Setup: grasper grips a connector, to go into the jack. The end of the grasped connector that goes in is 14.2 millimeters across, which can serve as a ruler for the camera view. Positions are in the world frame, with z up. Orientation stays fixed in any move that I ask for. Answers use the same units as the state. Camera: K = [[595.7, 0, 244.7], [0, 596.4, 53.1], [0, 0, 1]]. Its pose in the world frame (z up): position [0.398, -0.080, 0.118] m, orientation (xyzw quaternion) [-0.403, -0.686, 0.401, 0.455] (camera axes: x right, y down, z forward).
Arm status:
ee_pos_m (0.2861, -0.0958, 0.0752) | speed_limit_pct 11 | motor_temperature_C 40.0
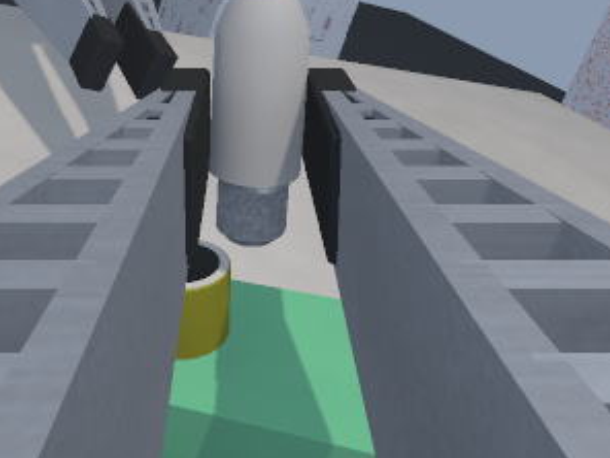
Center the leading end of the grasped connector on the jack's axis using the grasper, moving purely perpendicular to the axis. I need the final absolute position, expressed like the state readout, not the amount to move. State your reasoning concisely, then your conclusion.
Now at (0.2861, -0.0958, 0.0752)
Move by (0.0037, -0.0124, -0.0037)
x: 0.2861 + 0.0037 = 0.2898
y: -0.0958 - 0.0124 = -0.1082
z: 0.0752 - 0.0037 = 0.0715
Final answer: (0.2898, -0.1082, 0.0715)
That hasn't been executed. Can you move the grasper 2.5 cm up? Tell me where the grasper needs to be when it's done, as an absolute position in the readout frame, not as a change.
(0.2861, -0.0958, 0.1002)
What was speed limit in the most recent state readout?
11%
